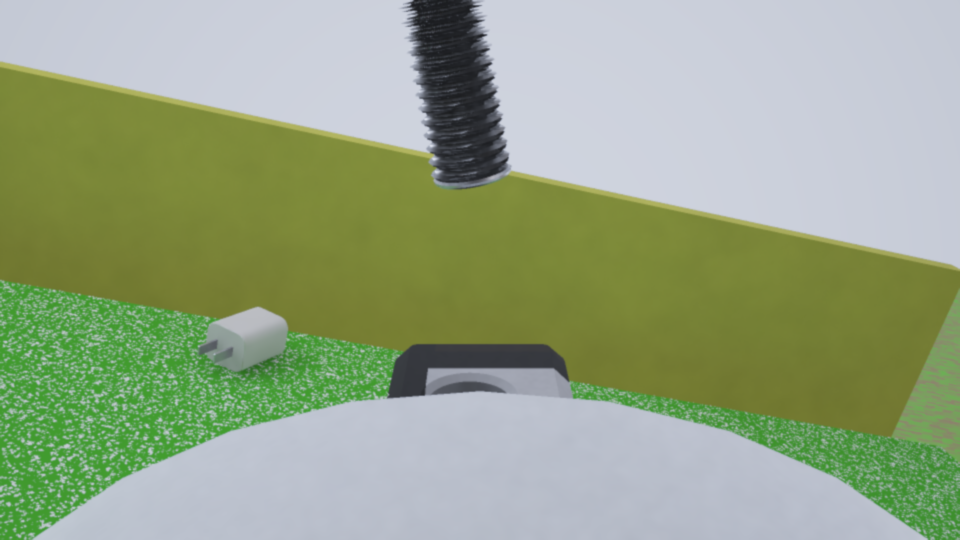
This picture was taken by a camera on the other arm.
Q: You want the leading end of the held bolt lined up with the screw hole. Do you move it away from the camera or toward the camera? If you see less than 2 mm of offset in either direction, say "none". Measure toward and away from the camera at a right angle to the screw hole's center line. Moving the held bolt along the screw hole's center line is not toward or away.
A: none
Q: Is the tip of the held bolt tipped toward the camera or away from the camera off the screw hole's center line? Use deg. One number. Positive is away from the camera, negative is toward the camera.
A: 1
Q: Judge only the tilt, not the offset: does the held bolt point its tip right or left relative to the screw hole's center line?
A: Right
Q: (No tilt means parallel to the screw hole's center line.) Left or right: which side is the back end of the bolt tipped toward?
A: Left
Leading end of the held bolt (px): (472, 177)
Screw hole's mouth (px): (469, 395)
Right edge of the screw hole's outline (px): (511, 395)
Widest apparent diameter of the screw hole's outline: 84 px
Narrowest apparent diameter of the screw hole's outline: 42 px
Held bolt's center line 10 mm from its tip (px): (454, 75)
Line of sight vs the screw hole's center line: 60°
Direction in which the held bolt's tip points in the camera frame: [0.17, 0.92, 0.36]
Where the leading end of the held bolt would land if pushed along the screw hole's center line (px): (473, 394)
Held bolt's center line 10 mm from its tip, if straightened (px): (472, 73)
